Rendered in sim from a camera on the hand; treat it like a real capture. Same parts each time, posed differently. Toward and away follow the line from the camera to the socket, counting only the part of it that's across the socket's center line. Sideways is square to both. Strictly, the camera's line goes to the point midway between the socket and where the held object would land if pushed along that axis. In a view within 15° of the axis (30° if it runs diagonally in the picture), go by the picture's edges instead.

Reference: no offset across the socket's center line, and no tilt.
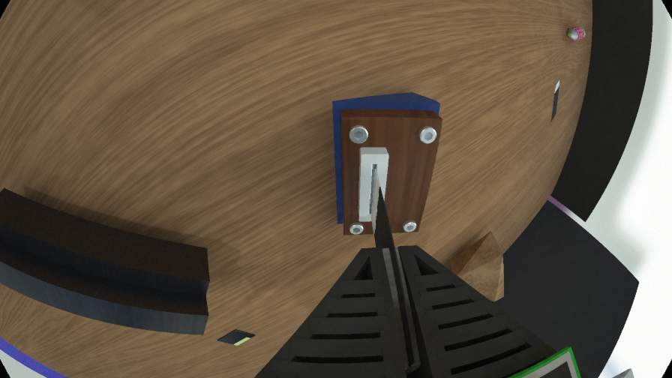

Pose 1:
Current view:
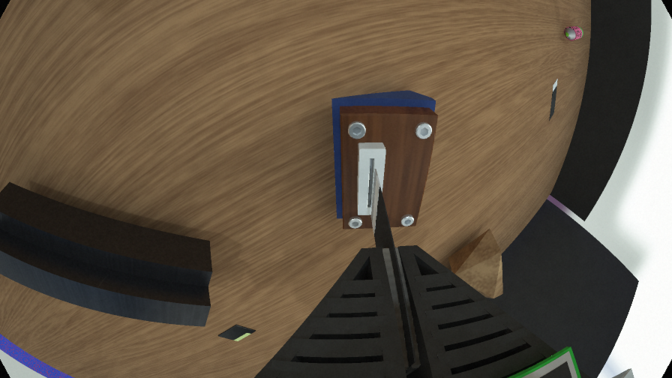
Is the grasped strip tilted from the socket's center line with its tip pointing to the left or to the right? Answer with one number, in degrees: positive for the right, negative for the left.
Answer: 0
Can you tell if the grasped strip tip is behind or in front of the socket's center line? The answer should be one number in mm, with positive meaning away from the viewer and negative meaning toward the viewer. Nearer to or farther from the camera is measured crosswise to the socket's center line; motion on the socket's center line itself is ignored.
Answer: 0.1
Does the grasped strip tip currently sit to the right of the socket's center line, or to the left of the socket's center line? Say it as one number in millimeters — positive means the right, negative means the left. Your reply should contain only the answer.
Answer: 0.3
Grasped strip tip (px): (373, 194)
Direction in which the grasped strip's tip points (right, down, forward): [0.00, -0.59, 0.81]

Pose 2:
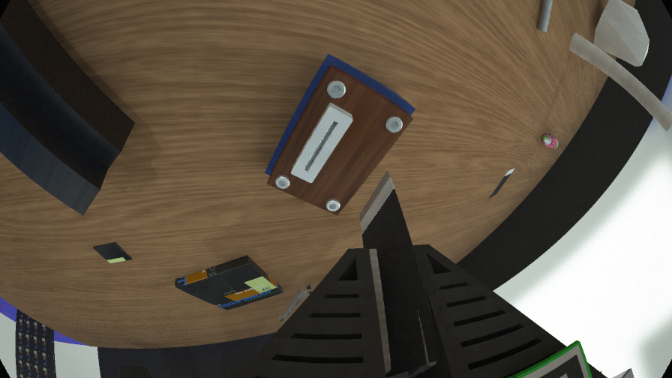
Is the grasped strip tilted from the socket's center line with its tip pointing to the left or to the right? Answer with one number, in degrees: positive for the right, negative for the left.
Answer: -1
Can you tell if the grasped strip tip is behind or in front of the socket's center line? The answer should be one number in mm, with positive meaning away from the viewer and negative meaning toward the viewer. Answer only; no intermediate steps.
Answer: 14.6
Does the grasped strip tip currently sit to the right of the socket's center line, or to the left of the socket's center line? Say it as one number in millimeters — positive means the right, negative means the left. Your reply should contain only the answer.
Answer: 17.5
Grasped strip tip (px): (373, 194)
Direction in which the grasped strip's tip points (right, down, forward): [-0.01, -0.59, 0.80]

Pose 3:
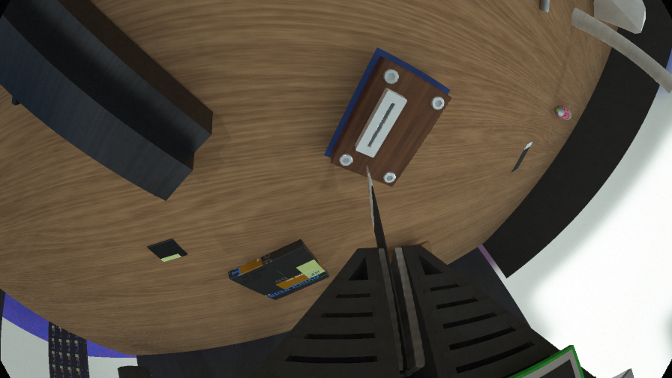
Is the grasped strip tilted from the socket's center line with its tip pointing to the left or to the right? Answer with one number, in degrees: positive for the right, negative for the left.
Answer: -2
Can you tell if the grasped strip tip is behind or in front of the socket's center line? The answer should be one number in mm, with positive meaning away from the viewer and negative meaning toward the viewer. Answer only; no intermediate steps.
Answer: 10.4
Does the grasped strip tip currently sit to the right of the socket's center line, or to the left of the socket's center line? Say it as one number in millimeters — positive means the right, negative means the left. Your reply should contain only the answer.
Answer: -10.2
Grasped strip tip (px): (369, 190)
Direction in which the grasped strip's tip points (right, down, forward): [-0.04, -0.64, 0.77]

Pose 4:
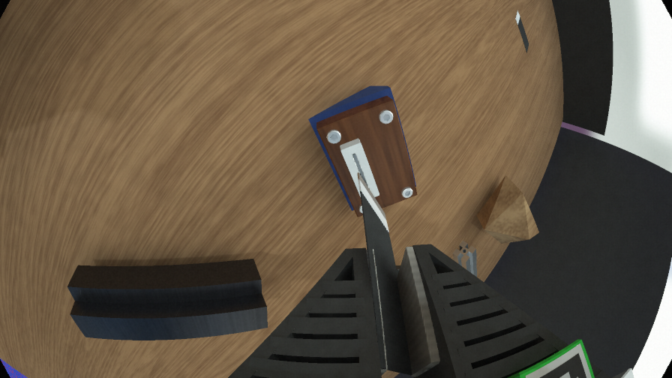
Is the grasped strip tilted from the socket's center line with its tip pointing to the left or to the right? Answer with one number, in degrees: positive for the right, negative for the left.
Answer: 5
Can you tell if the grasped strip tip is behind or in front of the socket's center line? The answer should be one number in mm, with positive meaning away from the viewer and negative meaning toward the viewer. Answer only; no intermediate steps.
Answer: -6.0
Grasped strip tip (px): (372, 194)
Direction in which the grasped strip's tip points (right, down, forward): [0.00, -0.59, 0.81]

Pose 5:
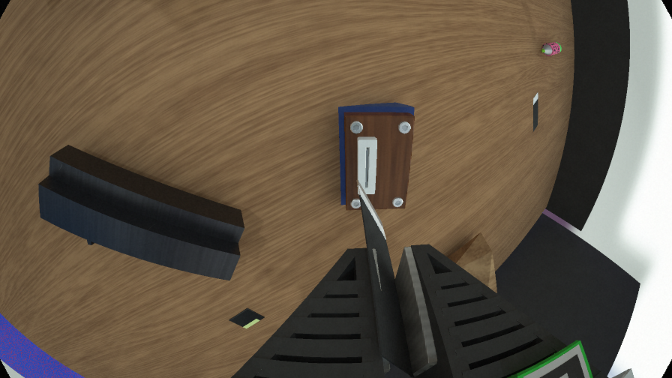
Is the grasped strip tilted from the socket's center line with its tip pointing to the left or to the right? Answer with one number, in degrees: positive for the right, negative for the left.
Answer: 0
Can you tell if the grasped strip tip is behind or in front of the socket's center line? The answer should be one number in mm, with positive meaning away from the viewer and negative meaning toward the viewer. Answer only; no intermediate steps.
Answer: -3.1
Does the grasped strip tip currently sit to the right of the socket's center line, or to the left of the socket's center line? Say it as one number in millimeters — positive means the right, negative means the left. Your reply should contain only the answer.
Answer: -2.2
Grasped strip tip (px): (370, 202)
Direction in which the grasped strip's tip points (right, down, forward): [0.01, -0.49, 0.87]
